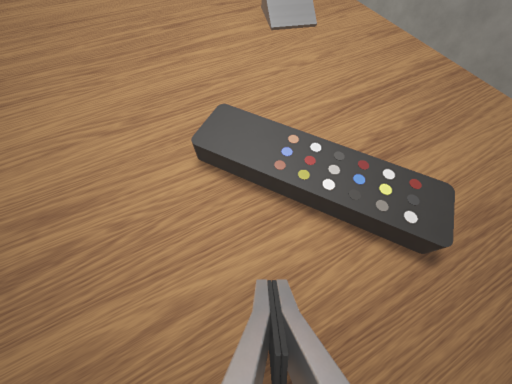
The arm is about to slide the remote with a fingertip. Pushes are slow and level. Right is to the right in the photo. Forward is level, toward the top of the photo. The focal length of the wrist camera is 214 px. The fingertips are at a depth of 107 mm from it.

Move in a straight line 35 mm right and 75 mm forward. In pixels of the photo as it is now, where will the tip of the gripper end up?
[319, 172]

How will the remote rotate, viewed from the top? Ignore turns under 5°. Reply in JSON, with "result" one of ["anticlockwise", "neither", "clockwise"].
{"result": "anticlockwise"}

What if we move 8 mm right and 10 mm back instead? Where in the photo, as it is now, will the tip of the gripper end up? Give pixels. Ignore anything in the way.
[288, 319]

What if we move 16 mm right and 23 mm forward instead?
[298, 250]
